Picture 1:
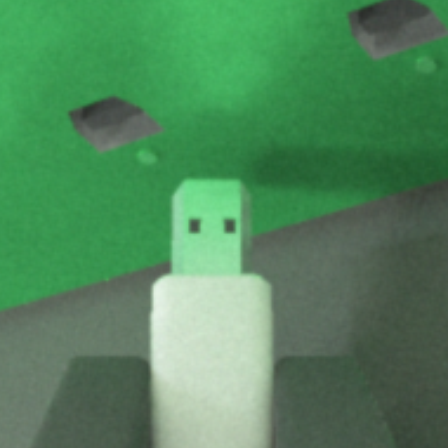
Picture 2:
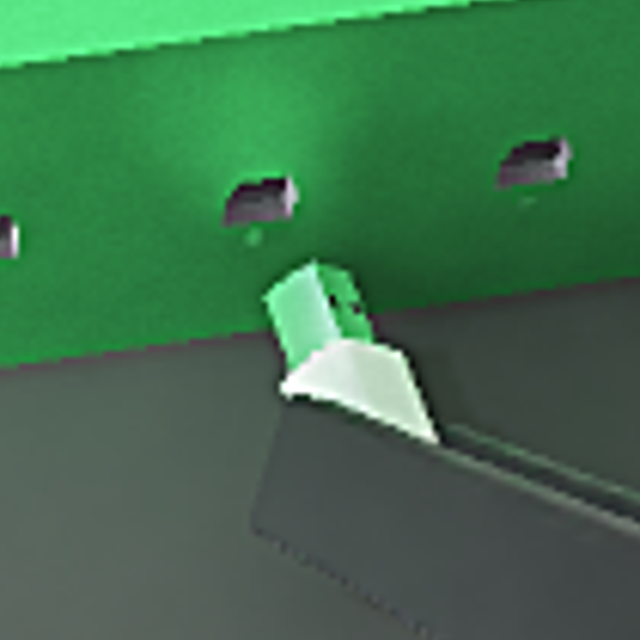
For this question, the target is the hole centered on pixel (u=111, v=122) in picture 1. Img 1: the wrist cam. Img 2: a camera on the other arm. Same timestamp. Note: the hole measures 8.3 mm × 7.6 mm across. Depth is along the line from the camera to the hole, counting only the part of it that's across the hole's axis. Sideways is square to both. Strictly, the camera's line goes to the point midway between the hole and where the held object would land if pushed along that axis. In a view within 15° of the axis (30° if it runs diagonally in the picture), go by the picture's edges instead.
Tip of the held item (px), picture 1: [212, 197]
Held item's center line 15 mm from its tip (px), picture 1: [212, 325]
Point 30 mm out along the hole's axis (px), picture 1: [84, 383]
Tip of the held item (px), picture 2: [309, 283]
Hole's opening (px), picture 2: [260, 201]
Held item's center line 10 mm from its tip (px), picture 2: [335, 353]
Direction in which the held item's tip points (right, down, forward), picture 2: [-0.17, -0.79, 0.59]
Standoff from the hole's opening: 5 mm
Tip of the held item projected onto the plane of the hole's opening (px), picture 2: [298, 251]
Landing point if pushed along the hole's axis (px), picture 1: [214, 159]
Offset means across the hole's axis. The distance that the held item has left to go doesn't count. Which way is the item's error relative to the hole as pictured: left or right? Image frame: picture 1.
Right
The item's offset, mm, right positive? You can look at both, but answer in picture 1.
11 mm
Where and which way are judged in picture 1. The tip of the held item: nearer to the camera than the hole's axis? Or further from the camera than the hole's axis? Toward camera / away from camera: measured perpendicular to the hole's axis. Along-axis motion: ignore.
Further
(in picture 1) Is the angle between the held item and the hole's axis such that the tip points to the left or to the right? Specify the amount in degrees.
3° left
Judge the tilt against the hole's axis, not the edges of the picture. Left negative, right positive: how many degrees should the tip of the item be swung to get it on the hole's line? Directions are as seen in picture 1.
3°
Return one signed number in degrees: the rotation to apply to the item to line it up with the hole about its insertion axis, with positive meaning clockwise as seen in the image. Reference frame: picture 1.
-33
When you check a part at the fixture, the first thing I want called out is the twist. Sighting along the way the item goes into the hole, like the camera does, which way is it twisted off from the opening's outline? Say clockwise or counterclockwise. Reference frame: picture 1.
clockwise
